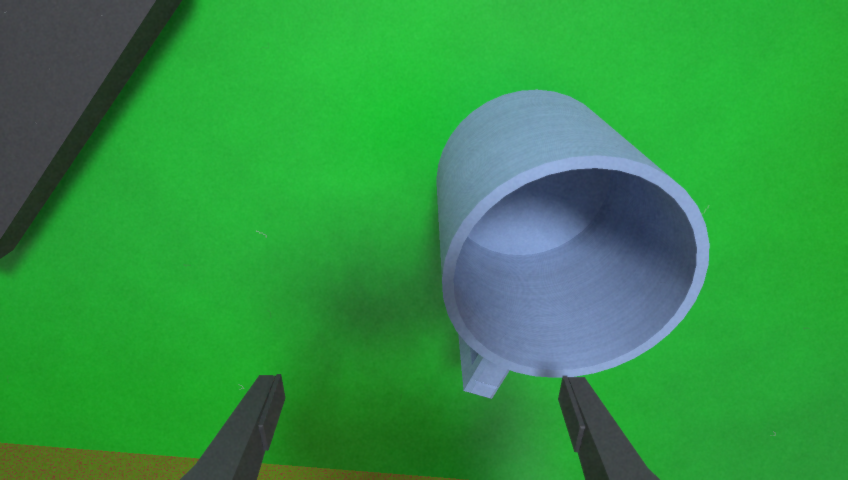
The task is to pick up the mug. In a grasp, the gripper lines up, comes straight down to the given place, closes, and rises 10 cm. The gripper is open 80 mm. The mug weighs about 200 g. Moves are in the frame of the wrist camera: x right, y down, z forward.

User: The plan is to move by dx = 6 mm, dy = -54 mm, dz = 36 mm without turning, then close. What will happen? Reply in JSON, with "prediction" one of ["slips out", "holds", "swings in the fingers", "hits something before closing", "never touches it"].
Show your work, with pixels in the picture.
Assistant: Open fingertips: (329, 207) and (549, 208)
Their height above the table: 42 mm
Way in: clear.
The fingers overlap it by 38 mm from their tips.
Width at the pads: 4 mm
Once gripped, the pads press on it about 10° from head-on.
Weight: about 200 g
Center of mass: (534, 226), 37 mm horizontally from the middle of where it's gripped
The pads can hold that.
Answer: {"prediction": "holds"}

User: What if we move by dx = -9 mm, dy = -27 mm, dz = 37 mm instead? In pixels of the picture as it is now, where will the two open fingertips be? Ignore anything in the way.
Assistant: (289, 281) and (508, 282)

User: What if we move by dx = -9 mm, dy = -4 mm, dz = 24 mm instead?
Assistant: (277, 353) and (512, 354)

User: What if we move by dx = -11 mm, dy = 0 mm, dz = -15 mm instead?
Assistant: (222, 403) and (532, 405)
